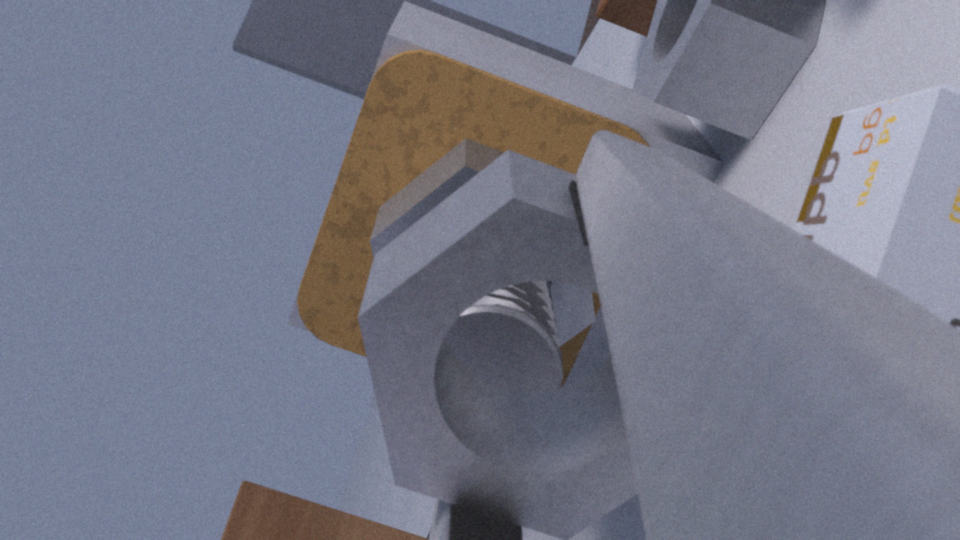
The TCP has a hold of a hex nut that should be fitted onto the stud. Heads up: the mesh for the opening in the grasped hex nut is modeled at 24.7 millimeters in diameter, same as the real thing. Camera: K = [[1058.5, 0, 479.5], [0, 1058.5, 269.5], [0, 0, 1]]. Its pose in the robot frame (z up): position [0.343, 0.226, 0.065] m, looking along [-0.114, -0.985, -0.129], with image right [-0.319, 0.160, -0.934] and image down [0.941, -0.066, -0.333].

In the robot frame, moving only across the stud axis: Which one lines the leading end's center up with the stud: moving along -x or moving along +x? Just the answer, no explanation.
+x
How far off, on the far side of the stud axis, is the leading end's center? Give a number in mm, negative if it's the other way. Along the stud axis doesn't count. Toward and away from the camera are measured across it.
-16.2
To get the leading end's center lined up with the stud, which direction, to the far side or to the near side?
Far side
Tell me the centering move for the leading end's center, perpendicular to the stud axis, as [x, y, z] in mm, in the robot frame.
[15.9, -8.0, -0.1]
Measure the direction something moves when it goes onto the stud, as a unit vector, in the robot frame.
[-0.45, -0.89, 0.00]
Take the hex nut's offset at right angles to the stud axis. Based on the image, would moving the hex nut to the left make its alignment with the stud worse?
No
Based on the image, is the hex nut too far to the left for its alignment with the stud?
No
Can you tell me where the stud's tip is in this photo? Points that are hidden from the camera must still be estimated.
x=485, y=378
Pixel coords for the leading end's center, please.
x=533, y=309
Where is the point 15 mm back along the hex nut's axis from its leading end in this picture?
x=539, y=359
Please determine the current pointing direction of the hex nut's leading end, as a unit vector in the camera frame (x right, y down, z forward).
[0.00, -0.36, 0.93]
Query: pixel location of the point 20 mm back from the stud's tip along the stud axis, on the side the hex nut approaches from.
x=486, y=447
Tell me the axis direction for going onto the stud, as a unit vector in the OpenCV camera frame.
[0.00, -0.36, 0.93]
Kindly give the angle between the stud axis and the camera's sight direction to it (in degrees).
27°
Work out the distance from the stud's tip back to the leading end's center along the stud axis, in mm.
12.6 mm
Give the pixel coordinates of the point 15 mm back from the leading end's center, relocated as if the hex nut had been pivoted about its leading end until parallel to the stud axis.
x=539, y=359
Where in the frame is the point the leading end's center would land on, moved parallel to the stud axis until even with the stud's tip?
x=529, y=274
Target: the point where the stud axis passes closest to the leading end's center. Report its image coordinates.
x=485, y=420
